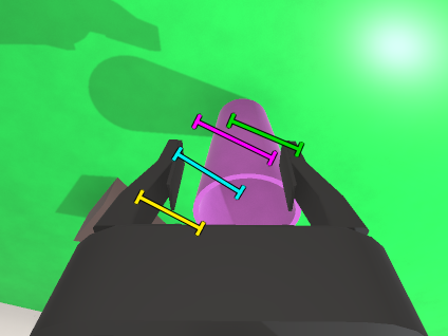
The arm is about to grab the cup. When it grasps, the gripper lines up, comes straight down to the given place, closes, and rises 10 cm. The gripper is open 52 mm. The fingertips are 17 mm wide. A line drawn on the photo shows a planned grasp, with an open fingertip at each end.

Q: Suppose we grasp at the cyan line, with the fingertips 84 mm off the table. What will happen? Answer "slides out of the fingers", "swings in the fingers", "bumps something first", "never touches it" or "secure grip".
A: secure grip
